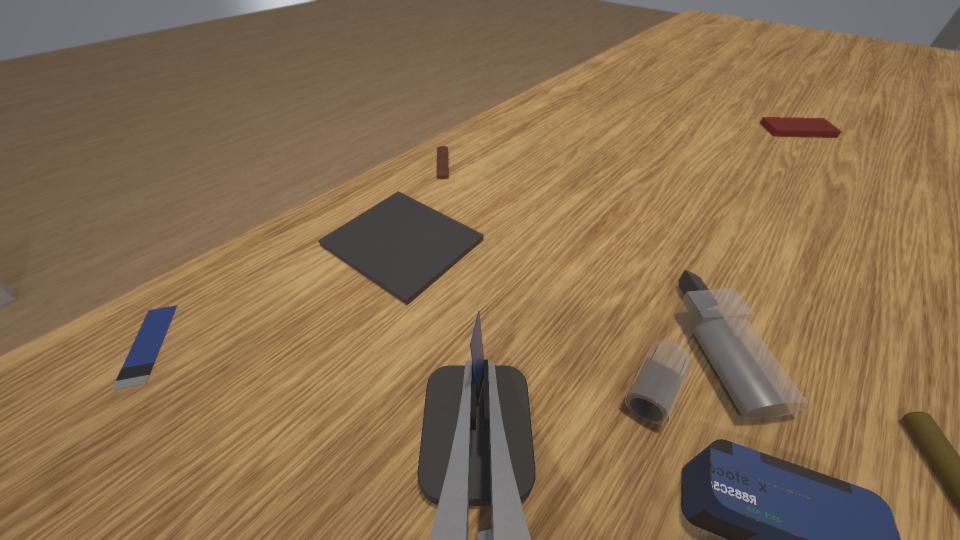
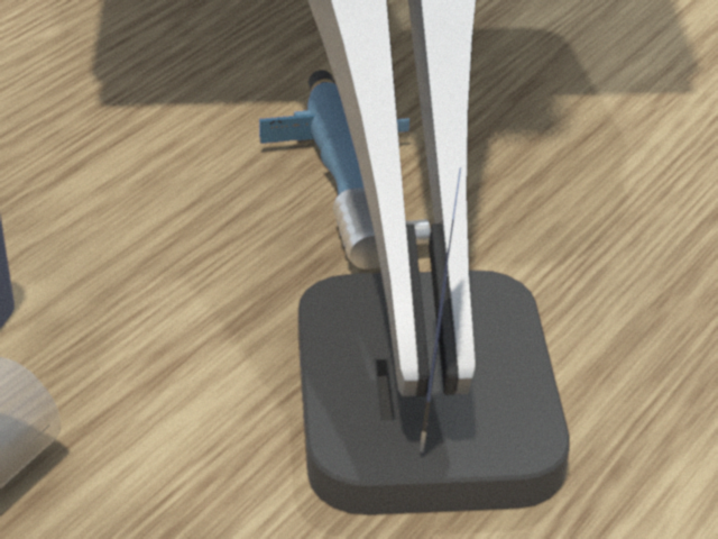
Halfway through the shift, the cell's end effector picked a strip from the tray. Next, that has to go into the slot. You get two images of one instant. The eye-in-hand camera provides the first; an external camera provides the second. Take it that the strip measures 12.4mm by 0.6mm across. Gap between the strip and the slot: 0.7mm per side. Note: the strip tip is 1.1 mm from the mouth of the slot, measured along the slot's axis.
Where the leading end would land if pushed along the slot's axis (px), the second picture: (424, 428)

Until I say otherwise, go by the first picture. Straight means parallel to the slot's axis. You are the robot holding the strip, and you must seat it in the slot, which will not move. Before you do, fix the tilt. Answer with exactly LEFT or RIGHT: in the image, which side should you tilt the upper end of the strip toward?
RIGHT

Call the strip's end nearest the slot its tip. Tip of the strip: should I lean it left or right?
Left.
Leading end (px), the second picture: (425, 423)
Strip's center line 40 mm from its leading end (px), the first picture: (475, 331)
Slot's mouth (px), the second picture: (385, 387)
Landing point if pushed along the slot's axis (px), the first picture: (482, 389)

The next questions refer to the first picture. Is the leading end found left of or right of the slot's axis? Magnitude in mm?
Left, 5.7 mm

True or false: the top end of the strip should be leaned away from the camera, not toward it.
True

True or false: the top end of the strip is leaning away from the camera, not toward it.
False
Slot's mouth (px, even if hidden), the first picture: (496, 412)
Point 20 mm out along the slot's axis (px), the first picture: (498, 387)

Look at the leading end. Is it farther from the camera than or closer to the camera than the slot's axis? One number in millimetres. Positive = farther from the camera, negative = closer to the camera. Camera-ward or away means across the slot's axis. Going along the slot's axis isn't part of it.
8.9

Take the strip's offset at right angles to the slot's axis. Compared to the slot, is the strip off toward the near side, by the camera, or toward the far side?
Toward the far side, 8.9 mm.

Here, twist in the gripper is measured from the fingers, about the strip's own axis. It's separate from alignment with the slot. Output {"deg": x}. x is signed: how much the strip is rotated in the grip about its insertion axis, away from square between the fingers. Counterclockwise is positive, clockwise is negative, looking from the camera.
{"deg": -11.7}

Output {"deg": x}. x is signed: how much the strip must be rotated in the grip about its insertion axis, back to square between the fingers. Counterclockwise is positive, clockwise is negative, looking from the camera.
{"deg": 11.7}

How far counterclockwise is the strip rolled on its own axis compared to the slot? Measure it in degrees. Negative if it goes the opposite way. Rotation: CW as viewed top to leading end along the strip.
-11.8
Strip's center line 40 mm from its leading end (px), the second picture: (454, 206)
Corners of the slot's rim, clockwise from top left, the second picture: (375, 358), (387, 357), (395, 418), (383, 419)
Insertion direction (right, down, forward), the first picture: [0.00, 0.69, 0.72]
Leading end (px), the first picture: (482, 388)
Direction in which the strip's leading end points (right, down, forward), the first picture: [0.06, 0.67, 0.74]
